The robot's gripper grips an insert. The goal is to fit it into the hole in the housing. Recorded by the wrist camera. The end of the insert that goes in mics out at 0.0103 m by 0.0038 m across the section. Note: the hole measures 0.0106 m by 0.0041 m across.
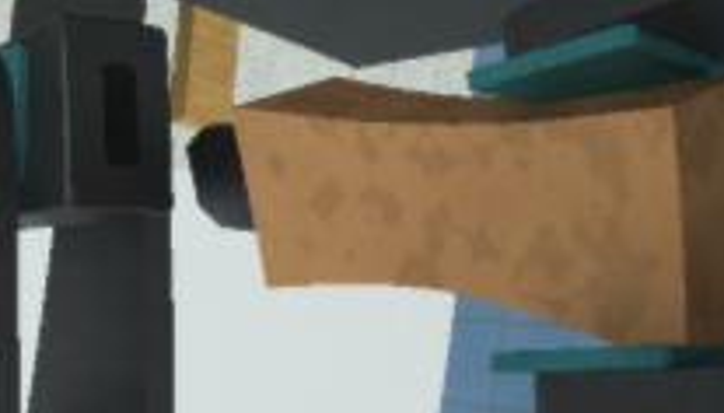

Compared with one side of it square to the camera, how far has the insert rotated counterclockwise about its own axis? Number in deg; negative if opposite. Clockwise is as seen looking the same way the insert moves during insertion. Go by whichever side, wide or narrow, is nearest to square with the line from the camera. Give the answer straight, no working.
16.8
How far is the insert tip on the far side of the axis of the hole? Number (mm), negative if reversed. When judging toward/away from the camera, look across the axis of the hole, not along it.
6.2
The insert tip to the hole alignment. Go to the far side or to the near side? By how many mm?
6.2 mm to the near side
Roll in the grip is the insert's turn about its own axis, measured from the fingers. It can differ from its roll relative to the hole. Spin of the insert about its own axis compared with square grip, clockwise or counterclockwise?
counterclockwise
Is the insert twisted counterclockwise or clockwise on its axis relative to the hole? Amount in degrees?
18.2° counterclockwise
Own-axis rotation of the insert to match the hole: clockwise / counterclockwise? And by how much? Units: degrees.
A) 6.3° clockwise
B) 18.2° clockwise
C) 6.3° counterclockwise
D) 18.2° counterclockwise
B
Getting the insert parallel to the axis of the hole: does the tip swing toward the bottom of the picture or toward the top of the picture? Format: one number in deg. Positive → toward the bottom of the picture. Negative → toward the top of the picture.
6.8
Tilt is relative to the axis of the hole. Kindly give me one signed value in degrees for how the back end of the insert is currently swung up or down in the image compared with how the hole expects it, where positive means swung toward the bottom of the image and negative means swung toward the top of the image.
+6.8°
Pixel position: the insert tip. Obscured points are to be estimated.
(200, 174)
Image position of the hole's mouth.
(121, 113)
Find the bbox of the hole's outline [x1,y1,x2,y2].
[101, 59, 139, 167]
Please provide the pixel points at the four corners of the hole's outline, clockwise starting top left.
(101, 59), (135, 64), (139, 167), (105, 165)
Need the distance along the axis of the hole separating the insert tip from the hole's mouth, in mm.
2.7
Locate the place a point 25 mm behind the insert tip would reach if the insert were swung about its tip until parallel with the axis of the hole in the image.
(377, 148)
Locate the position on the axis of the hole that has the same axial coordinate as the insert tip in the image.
(135, 109)
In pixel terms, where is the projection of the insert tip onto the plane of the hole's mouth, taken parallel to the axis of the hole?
(185, 176)
